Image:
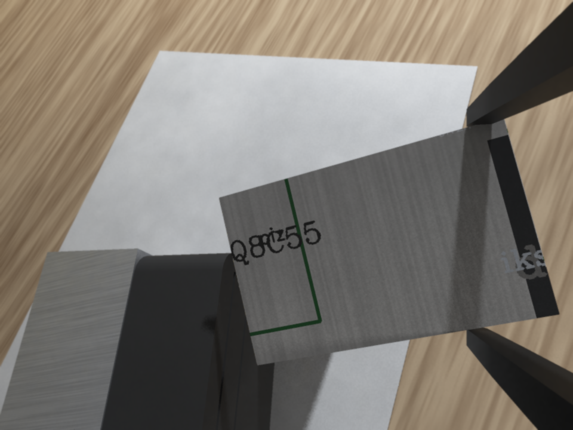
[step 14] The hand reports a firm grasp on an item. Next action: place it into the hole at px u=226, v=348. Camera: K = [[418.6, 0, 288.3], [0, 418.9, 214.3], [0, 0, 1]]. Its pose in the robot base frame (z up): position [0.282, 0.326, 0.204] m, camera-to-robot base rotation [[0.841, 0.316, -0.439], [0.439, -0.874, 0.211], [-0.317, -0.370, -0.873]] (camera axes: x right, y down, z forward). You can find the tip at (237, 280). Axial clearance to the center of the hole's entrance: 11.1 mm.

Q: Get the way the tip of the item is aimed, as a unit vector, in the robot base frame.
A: [-0.82, -0.57, -0.01]
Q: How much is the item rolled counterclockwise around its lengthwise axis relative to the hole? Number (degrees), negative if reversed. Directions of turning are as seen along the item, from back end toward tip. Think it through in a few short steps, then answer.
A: Across its tip, its midline runs from (220, 201) to (256, 360)
Matched to the hole, that would run from (232, 208) to (243, 364)
So it's rolled about 22° counterclockwise
=> +22
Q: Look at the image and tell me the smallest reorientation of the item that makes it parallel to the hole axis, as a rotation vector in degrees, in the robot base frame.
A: [0, 1, -11]
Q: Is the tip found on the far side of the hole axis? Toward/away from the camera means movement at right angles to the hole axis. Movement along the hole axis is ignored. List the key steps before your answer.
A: Tip at (237, 280), hole at (226, 348)
Gap along the axis ≈ 11.1 mm
Pushed straight in, it lands at (206, 280)
Its miss has a component of 23.2 px towards the camera
Scale that way ≈ 1.43 px/mm
Offset = 23.2 / 1.43 = 16.2 mm
=> no
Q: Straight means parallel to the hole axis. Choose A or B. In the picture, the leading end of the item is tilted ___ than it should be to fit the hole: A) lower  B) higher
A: A
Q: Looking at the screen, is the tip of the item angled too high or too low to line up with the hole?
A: Too low
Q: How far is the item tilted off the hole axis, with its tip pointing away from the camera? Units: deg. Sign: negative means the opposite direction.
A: -1
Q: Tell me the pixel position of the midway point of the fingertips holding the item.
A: (474, 227)
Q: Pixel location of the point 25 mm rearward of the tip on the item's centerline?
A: (312, 263)
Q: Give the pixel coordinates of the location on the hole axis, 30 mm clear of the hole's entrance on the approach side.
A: (308, 352)
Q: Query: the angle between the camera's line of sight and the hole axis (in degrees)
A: 63
